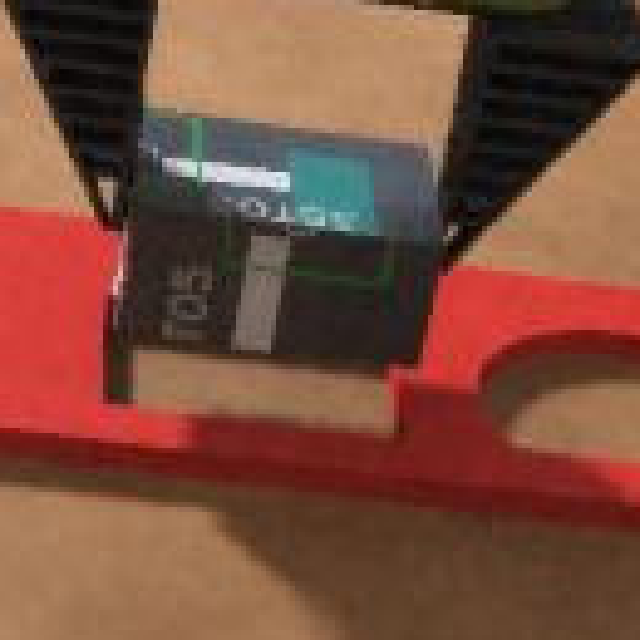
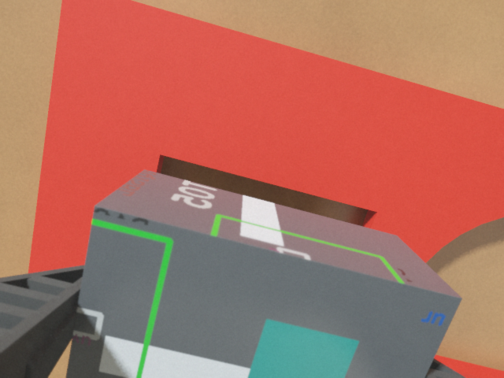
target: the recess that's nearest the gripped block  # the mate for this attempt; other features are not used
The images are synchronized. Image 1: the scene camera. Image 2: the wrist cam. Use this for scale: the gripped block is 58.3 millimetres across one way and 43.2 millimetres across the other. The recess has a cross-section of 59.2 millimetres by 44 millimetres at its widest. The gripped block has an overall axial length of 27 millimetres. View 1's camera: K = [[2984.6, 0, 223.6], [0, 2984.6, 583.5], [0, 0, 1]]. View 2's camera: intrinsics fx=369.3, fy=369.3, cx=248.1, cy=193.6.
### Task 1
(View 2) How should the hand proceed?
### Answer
It's lined up and straight, so push it straight in.
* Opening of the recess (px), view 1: [252, 365]
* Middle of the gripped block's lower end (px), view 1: [264, 297]
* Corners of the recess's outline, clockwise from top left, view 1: [105, 293], [390, 330], [406, 440], [103, 403]
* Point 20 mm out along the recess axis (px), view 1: [268, 276]
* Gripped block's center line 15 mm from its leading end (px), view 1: [277, 229]
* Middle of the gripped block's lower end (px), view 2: [248, 287]
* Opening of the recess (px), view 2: [248, 258]
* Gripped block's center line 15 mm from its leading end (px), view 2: [248, 325]
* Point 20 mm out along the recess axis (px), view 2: [248, 296]
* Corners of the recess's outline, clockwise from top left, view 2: [160, 154], [377, 211], [325, 347], [129, 301]
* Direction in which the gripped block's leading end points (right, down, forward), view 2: [0.00, -0.26, 0.96]
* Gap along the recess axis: 15.5 mm
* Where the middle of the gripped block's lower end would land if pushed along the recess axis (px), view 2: [248, 259]
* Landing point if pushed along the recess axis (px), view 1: [251, 365]
